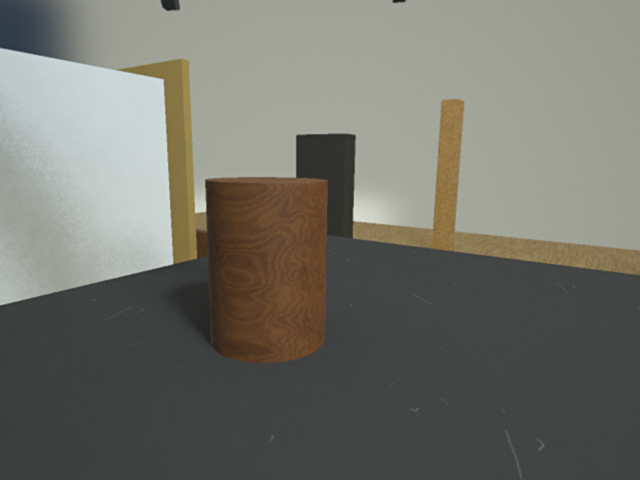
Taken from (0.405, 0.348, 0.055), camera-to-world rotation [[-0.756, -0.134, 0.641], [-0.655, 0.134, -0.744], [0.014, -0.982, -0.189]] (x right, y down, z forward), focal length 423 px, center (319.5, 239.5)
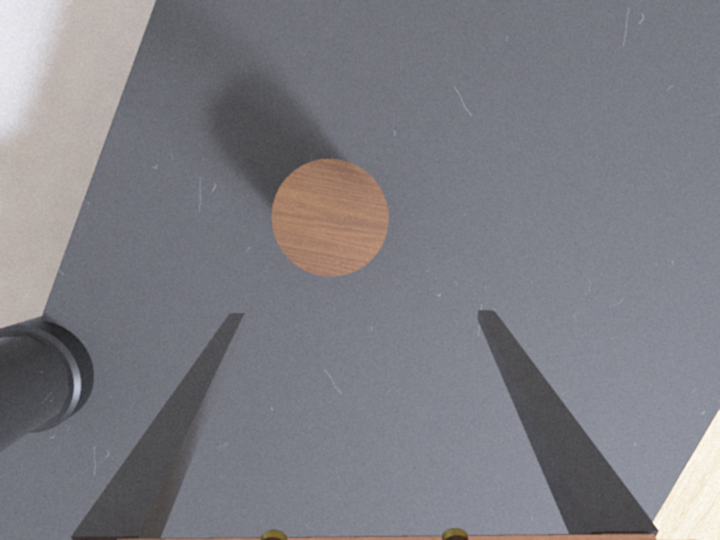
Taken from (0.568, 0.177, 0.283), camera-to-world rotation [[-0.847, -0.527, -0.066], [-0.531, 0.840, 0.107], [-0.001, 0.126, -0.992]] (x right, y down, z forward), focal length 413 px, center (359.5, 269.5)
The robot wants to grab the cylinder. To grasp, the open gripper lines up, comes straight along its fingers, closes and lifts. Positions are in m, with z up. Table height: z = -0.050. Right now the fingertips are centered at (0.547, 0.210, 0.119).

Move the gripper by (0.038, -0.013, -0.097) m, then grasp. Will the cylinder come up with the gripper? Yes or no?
Yes

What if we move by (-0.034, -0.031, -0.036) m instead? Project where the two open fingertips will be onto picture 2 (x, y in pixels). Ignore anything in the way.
(357, 283) and (549, 281)

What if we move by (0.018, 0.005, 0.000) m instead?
(202, 304) and (434, 301)
